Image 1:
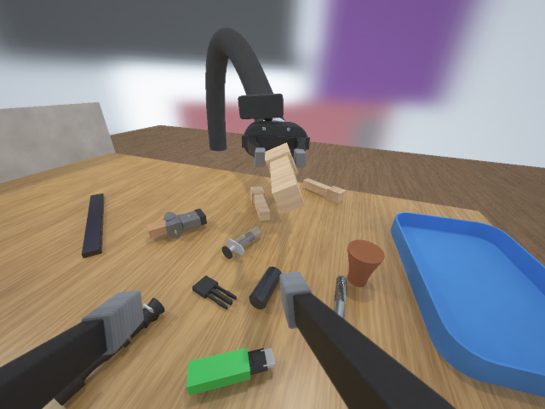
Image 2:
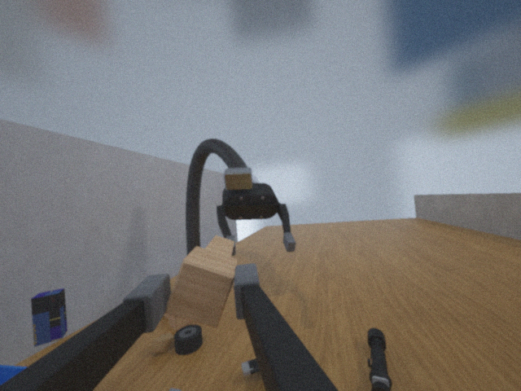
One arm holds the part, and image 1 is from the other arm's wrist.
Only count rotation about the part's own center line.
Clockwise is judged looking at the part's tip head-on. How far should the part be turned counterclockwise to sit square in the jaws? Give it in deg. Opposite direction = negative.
-24
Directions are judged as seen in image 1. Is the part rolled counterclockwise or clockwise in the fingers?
Counterclockwise
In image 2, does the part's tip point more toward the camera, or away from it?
Away
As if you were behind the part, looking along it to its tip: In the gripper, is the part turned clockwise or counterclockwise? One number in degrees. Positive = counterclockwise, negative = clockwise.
-24
